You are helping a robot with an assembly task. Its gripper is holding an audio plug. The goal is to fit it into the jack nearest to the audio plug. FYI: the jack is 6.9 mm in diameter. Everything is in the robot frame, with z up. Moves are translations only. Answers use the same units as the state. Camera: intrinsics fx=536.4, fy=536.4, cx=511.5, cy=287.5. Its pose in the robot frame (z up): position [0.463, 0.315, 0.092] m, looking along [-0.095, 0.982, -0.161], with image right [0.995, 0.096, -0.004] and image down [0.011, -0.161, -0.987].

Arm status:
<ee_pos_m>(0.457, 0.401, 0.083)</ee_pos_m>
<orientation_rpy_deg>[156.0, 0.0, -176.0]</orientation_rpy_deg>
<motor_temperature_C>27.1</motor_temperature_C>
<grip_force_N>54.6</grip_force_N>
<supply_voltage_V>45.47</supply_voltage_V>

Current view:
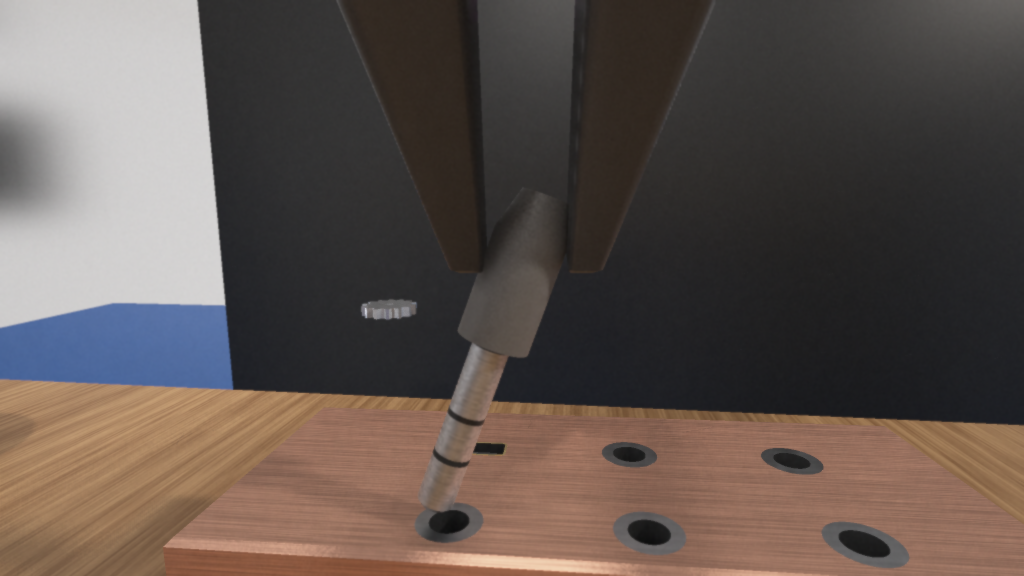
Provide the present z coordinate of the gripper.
0.083
